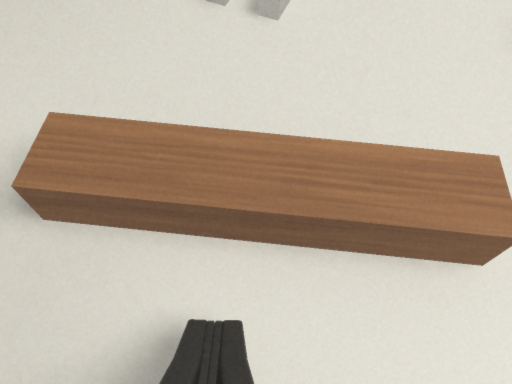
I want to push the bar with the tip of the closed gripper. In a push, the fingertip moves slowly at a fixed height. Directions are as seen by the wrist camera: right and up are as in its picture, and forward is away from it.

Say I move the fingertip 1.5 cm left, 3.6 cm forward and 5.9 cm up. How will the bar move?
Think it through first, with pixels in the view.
The push goes from (215, 342) to (189, 176).
In the view, it goes mostly up.
The center of mass is at (265, 188). Projected to the push's height, it's at (264, 194).
The push's line passes left of the center of mass.
Pushing up, left of the center of mass, turns it clockwise.
Answer: It slides, and turns clockwise by about 20° (seen from above).

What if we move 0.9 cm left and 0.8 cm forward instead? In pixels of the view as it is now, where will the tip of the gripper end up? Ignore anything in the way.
(194, 334)

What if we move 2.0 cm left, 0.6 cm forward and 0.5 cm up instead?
(161, 321)
